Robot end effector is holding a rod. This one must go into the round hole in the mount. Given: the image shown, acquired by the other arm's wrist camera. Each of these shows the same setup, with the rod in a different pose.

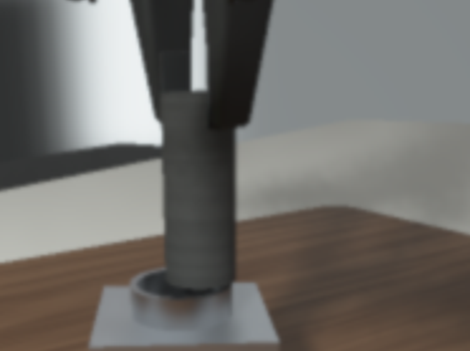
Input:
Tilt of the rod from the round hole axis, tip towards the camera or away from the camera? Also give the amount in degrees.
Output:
1.4° towards

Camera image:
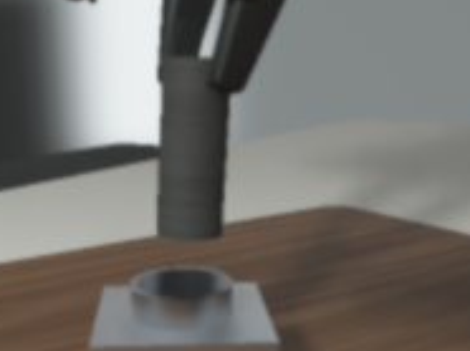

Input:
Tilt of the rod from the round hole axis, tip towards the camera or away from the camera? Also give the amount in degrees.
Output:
0.3° towards

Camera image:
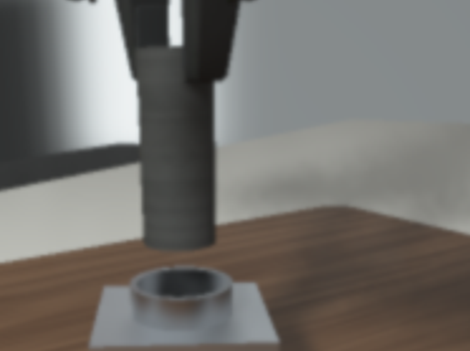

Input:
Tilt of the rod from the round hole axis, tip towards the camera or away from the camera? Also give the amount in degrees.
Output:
0.0°

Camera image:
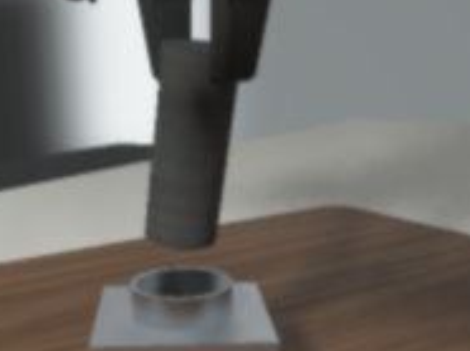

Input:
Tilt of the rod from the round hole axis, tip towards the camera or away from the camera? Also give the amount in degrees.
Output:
8.9° away
